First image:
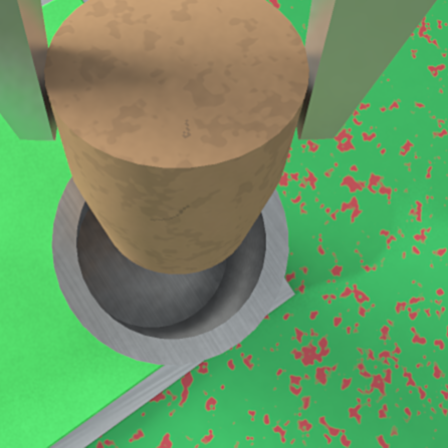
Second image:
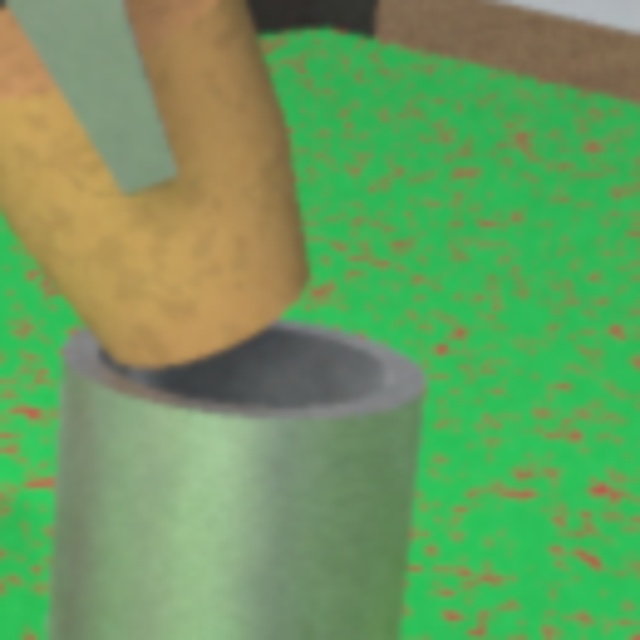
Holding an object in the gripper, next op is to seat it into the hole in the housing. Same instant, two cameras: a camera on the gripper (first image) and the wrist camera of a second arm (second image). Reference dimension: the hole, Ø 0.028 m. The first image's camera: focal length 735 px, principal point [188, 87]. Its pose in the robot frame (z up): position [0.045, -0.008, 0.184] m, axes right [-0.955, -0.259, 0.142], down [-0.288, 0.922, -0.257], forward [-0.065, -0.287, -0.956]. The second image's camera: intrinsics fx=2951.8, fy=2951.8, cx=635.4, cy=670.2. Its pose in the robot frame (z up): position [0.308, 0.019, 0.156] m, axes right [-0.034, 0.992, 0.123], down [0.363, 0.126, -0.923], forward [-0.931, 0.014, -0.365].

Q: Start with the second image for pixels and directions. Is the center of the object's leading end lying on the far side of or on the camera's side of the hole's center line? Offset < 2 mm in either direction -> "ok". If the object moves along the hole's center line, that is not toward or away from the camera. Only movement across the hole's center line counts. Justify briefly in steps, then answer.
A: Leading end at [207, 306], hole at [246, 363]
Gap along the axis ≈ 5.4 mm
Pushed straight in, it lands at [203, 361]
Its miss has a component of 1.6 px towards the camera
Scale that way ≈ 2.94 px/mm
Offset = 1.6 / 2.94 = 0.5 mm
Final answer: ok

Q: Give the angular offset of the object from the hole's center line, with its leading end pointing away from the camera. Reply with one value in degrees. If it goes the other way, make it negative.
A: 11

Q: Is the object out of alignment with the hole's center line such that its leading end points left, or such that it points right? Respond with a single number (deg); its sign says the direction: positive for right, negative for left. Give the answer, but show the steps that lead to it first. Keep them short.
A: Leading end at [207, 306]
10 mm back along its center line: [167, 215]
If it were straight, that would be at [214, 203]
The difference has a component of 46.5 px left
At about 10.83 px/mm, that's 46.5 / 10.83 = 4.3 mm
Its tail end leans asin(4.3 / 10) = 25° that way, so its leading end points right
Final answer: 25
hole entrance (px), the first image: [172, 238]
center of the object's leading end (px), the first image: [177, 206]
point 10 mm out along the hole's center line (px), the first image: [182, 234]
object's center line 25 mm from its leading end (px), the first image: [177, 89]
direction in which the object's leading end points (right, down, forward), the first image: [-0.01, 0.66, 0.75]
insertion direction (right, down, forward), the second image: [-0.12, 0.92, 0.36]
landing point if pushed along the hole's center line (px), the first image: [172, 210]

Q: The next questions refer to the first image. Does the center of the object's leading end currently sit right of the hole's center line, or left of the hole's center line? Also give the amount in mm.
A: left, 0.1 mm
